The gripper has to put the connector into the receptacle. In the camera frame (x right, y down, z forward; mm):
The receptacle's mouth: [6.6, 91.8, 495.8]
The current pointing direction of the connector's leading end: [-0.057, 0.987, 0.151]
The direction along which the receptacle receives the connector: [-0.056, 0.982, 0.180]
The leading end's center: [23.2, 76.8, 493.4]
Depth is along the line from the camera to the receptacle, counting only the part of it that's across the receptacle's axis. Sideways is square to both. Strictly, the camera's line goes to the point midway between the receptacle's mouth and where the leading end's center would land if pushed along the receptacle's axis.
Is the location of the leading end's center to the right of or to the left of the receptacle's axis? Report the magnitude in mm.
right, 16 mm
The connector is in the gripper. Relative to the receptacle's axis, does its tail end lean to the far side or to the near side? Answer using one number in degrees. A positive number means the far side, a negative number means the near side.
2
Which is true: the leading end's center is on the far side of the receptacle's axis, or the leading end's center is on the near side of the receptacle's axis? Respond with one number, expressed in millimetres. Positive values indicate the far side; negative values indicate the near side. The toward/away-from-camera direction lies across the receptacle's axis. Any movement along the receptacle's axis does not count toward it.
1
